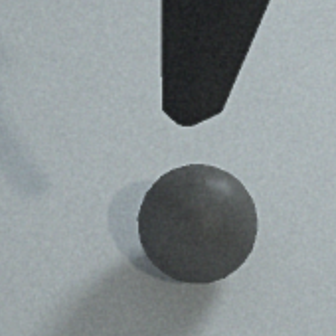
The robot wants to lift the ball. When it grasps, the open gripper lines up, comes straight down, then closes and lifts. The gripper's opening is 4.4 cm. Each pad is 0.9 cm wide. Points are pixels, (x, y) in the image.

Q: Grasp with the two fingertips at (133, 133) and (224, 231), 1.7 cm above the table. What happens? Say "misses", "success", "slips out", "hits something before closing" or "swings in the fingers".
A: hits something before closing
